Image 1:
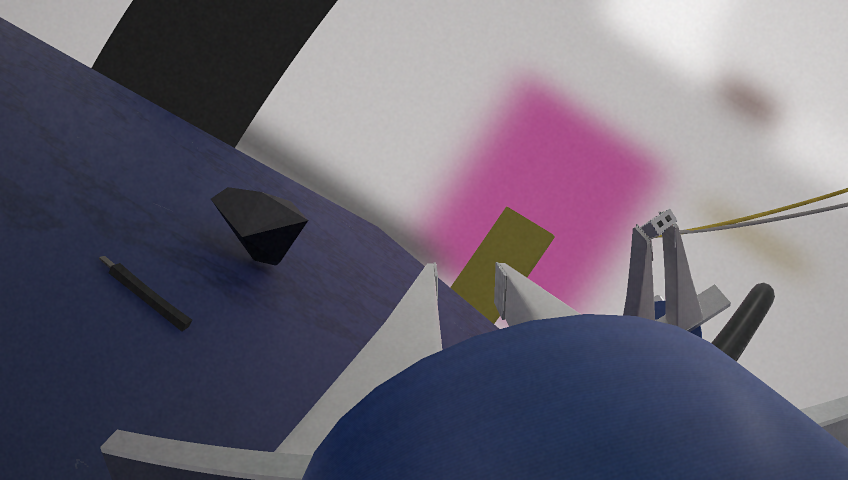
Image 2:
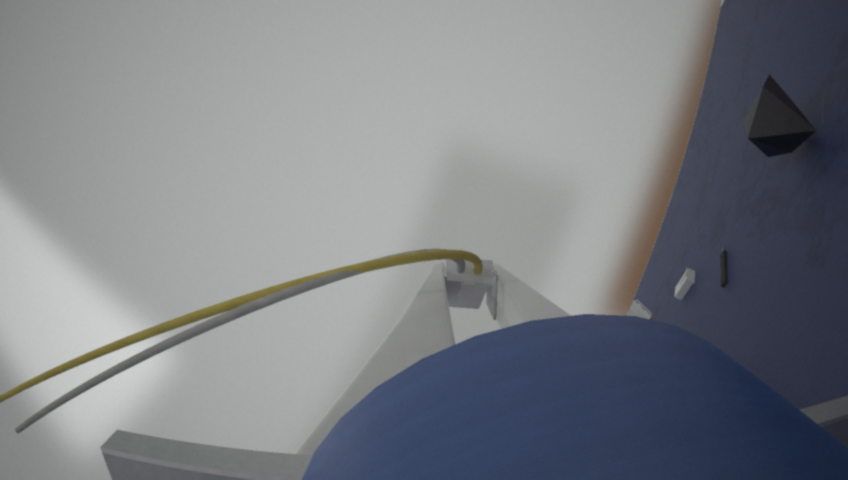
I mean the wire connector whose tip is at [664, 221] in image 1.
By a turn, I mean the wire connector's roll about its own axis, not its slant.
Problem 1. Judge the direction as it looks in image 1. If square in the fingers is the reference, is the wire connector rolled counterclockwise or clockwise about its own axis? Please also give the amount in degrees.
Counterclockwise, 5°
